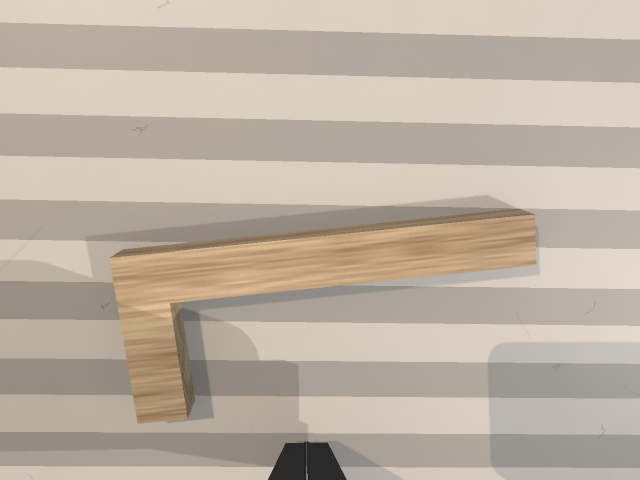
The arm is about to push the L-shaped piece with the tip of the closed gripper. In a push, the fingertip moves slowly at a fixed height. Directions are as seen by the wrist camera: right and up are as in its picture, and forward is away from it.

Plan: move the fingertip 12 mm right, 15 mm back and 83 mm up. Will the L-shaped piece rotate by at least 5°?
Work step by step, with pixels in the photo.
The push goes from (306, 462) to (348, 185).
In the photo, it goes mostly up.
The center of mass is at (285, 280).
The push's line passes right of the center of mass.
Pushing up, right of the center of mass, turns it counterclockwise.
Answer: Yes.
